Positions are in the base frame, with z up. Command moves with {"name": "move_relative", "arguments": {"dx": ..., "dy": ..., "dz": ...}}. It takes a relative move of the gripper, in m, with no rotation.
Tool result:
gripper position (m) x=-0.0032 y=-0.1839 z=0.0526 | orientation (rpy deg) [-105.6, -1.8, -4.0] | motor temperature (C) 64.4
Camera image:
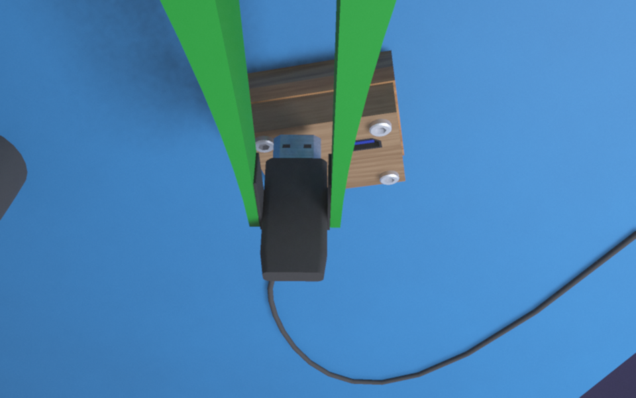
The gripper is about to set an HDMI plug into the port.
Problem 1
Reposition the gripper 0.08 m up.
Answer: {"name": "move_relative", "arguments": {"dx": 0.0000, "dy": 0.0000, "dz": 0.0800}}
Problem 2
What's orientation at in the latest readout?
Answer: [-105.6, -1.8, -4.0]
